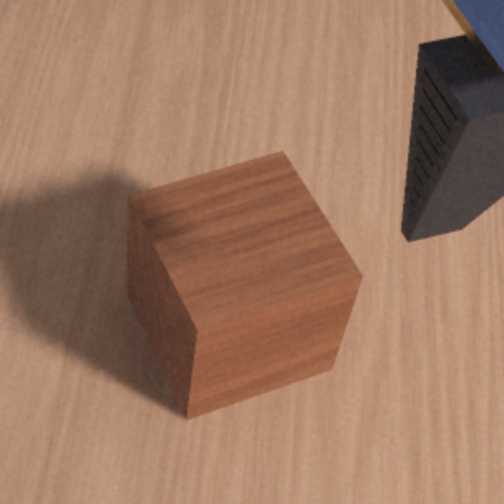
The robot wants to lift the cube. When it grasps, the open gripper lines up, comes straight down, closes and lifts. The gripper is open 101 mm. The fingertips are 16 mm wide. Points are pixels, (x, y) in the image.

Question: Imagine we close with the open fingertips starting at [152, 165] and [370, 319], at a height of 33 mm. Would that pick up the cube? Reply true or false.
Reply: true
